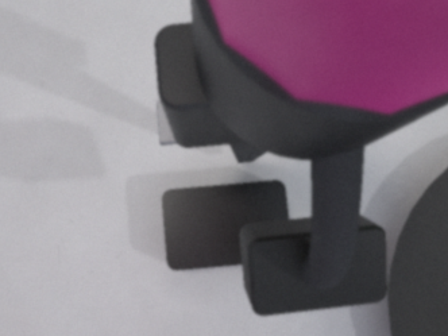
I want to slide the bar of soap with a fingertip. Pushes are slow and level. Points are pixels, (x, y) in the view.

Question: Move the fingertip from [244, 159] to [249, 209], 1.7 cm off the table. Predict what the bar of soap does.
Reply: It slides, and turns clockwise by about 15° (seen from above).

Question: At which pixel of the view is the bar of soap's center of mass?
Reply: [225, 224]

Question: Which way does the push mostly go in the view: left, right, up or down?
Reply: down
